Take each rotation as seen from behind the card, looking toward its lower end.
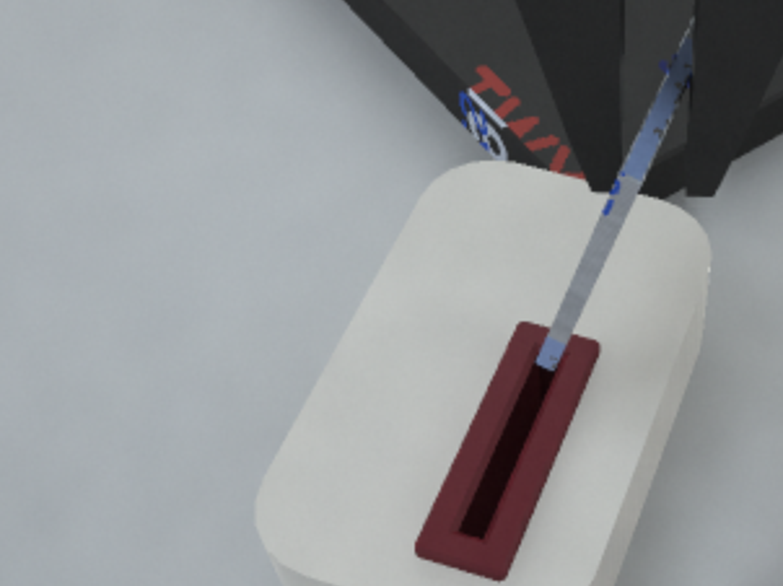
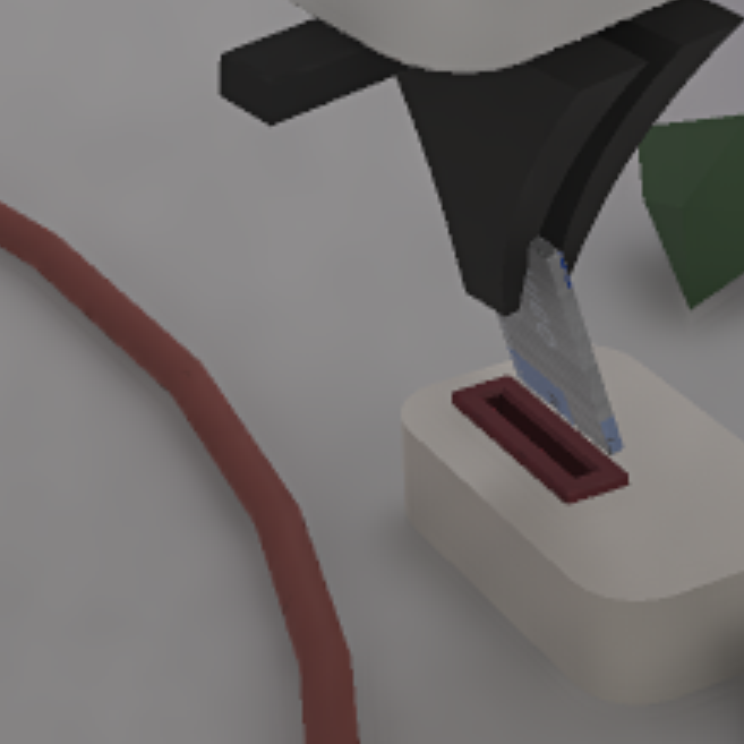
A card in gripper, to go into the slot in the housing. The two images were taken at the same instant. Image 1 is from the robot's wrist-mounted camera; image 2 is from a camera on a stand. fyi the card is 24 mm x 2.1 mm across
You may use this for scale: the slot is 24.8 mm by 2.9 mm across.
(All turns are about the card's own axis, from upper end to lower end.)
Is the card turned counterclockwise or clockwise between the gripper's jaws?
Clockwise
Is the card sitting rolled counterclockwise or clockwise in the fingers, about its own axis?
Clockwise
